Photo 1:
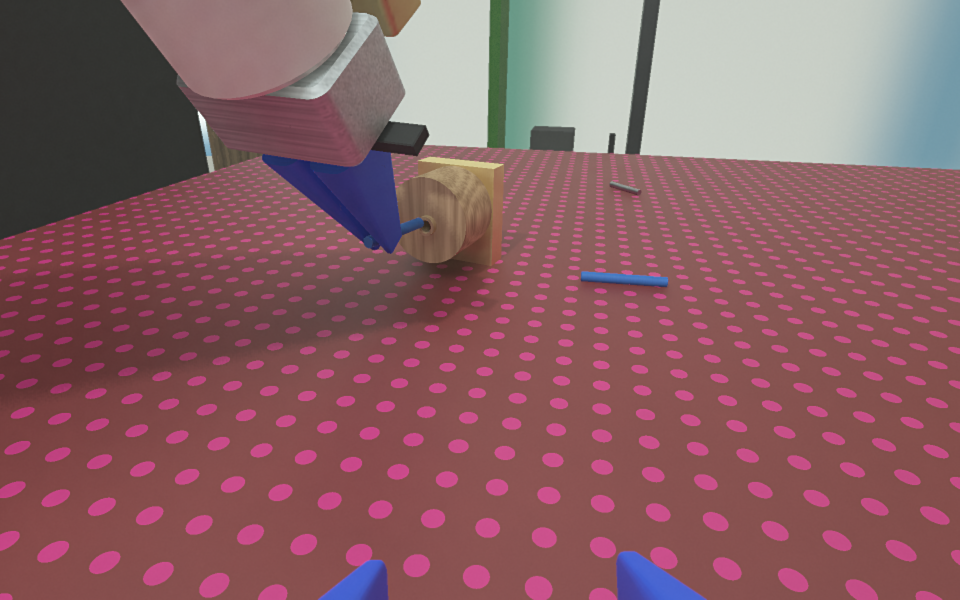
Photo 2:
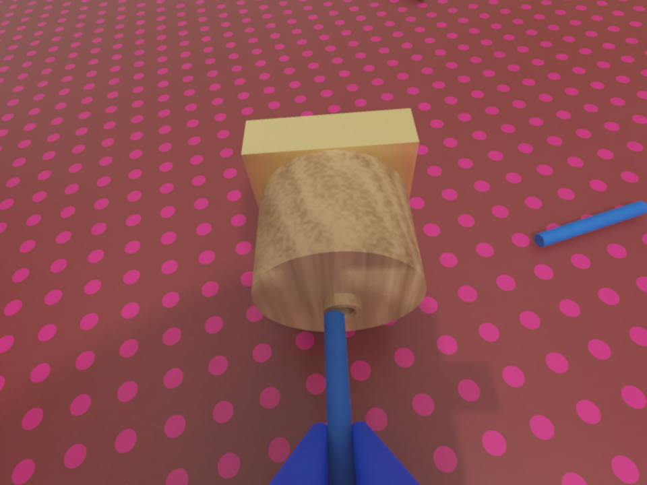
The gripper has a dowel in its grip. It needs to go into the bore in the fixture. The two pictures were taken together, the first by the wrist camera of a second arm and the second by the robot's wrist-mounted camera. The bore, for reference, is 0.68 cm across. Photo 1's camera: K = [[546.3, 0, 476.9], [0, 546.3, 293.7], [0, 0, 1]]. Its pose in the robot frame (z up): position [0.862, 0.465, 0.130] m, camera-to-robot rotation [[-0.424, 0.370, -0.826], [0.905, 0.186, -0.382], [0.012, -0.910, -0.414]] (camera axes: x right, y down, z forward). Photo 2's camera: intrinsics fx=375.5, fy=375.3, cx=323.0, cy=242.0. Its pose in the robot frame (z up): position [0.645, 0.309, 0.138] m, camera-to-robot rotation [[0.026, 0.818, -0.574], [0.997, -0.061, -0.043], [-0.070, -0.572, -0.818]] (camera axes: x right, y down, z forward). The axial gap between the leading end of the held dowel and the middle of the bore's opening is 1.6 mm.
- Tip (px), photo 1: (419, 222)
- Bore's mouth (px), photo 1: (424, 226)
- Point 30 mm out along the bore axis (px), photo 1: (396, 241)
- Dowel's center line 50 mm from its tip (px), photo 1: (368, 242)
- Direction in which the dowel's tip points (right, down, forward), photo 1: [0.42, -0.31, 0.85]
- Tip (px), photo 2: (334, 314)
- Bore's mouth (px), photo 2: (342, 313)
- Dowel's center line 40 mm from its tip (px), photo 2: (341, 475)
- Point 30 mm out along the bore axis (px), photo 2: (349, 422)
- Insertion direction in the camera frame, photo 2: [-0.03, -0.82, 0.57]
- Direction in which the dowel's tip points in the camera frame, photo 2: [-0.03, -0.78, 0.63]
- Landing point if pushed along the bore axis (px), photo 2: (333, 310)
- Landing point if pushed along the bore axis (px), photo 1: (420, 221)
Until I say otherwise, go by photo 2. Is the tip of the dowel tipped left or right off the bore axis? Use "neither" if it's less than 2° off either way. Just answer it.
neither
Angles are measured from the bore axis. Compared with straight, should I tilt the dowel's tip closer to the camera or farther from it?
Closer to the camera.
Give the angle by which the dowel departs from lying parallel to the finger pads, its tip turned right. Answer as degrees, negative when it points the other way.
0
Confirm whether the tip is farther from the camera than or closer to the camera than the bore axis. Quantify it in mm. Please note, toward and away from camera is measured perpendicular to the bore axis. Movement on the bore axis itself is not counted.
Closer, 2.4 mm
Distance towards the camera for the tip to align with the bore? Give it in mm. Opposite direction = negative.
-2.4
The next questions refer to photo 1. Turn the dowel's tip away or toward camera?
toward
